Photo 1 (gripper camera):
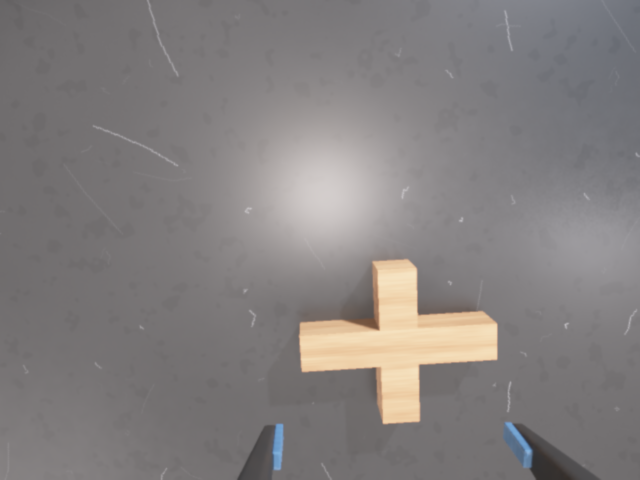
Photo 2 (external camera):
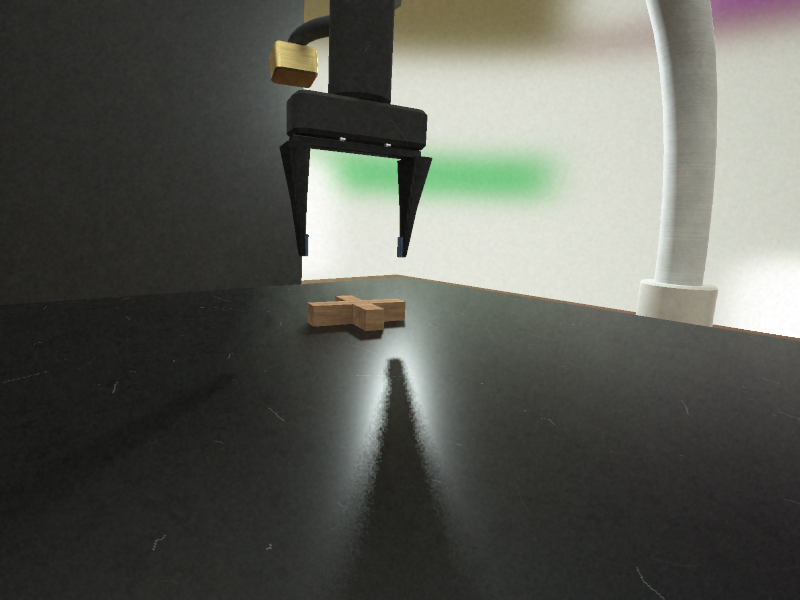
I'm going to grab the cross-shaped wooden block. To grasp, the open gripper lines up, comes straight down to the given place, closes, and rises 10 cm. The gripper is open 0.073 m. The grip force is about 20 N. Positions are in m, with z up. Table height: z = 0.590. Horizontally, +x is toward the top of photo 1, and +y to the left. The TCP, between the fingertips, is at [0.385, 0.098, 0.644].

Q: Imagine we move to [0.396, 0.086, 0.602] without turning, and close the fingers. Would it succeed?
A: No.
